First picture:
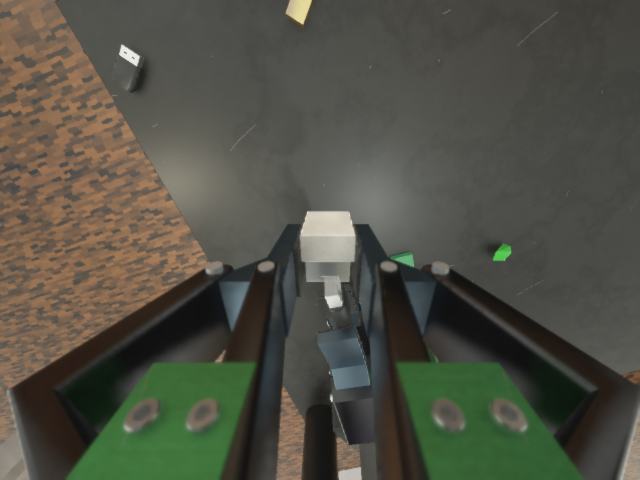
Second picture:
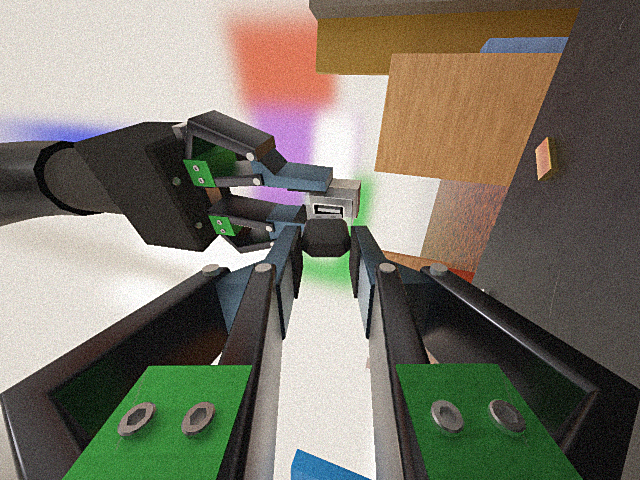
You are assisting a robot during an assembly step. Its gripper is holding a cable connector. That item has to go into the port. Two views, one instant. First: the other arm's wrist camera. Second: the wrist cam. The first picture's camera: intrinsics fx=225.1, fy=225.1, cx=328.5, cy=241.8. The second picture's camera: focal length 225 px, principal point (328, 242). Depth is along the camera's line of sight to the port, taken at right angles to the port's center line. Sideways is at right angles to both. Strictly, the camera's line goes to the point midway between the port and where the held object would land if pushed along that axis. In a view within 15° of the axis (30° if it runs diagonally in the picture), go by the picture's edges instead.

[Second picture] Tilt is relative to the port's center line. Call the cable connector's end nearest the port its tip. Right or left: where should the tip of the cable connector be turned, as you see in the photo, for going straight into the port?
right
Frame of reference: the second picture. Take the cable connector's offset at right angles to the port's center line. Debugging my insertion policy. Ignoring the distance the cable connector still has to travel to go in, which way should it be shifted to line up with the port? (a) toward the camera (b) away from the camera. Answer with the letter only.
b
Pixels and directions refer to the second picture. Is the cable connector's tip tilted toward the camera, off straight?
No.
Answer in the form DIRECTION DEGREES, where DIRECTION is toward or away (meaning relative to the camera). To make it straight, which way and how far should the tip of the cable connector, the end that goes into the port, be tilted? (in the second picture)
toward 20
